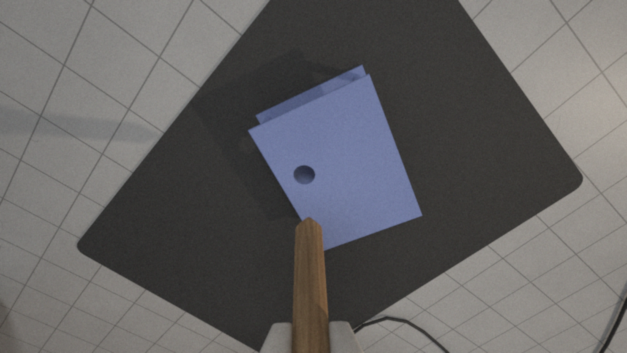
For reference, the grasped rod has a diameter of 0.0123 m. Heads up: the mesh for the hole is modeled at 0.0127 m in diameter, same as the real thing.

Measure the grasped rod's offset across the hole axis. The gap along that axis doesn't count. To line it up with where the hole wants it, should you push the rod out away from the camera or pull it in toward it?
Pull in
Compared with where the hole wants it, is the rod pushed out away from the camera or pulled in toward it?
Pushed out
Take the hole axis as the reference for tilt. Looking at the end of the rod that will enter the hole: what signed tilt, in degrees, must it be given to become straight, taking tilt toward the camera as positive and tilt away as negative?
-6°
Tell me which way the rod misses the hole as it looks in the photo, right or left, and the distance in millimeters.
Right, 3 millimeters
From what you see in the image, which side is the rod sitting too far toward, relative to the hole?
The right
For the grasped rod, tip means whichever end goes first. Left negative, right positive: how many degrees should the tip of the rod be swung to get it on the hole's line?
2°
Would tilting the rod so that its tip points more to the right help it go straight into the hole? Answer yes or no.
yes
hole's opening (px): (304, 175)
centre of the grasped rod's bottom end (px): (308, 219)
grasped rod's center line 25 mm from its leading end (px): (309, 260)
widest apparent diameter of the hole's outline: 22 px
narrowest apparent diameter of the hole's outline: 19 px
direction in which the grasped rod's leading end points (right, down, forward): [-0.03, -0.56, 0.83]
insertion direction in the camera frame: [0.00, -0.48, 0.88]
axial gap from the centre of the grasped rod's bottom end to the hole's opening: 38 mm
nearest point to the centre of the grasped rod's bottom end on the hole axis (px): (301, 213)
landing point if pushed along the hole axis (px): (309, 180)
